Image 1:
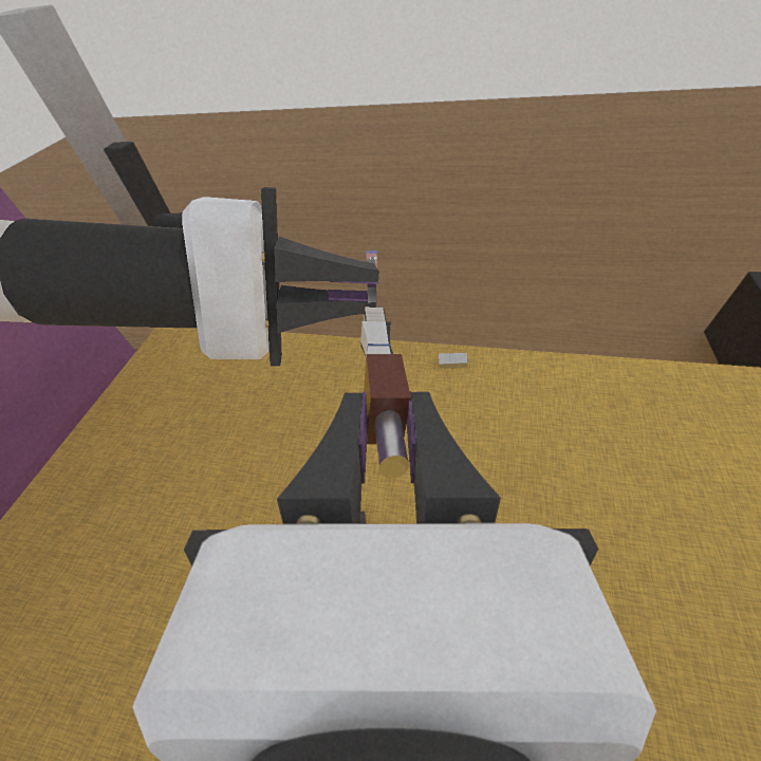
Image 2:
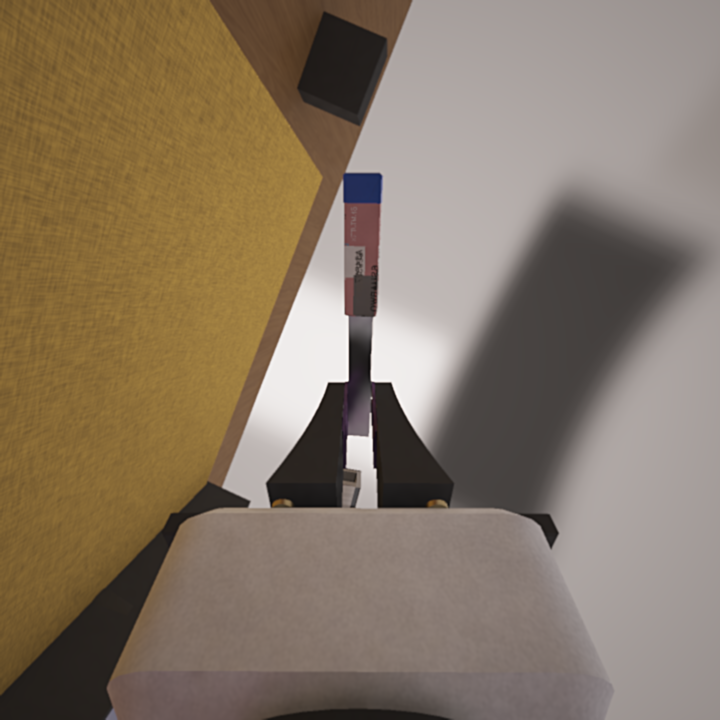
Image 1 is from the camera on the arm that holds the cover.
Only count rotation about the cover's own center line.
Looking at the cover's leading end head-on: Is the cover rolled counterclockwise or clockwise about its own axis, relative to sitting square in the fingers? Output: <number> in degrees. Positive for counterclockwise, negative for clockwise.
5.6

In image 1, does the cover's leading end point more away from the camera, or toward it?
away
